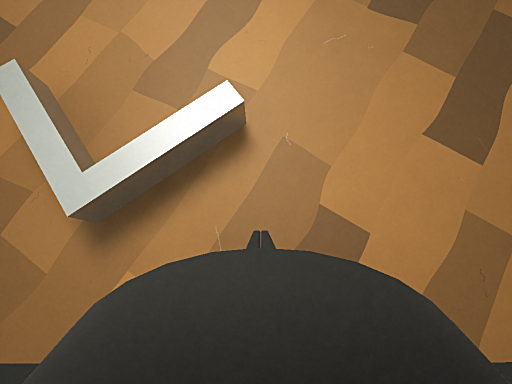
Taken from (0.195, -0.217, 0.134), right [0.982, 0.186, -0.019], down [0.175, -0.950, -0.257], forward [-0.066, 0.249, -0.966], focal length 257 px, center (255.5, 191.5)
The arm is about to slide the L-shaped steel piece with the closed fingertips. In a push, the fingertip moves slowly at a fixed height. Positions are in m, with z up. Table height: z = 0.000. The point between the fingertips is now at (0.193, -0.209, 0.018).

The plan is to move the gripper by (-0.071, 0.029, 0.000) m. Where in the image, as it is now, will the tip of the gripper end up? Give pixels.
(129, 155)

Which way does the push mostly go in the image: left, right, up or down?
left

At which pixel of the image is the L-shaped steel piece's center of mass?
(110, 142)

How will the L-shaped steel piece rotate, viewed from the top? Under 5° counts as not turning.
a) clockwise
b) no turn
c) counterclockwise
b

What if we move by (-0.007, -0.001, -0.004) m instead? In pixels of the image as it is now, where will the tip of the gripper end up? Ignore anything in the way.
(245, 242)

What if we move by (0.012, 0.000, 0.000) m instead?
(287, 247)

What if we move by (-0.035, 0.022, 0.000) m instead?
(195, 182)

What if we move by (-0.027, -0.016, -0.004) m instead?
(195, 266)
